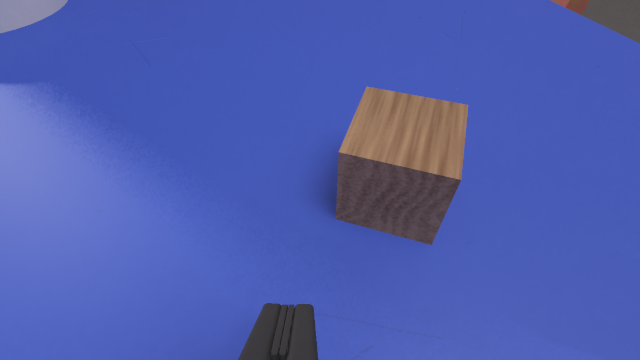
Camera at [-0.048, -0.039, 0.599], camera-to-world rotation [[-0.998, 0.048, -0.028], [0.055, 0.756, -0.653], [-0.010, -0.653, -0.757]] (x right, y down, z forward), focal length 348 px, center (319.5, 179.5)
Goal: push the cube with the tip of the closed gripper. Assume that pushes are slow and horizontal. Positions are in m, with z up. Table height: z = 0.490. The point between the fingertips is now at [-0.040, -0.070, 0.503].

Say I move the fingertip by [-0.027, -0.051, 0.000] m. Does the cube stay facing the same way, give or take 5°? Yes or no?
No
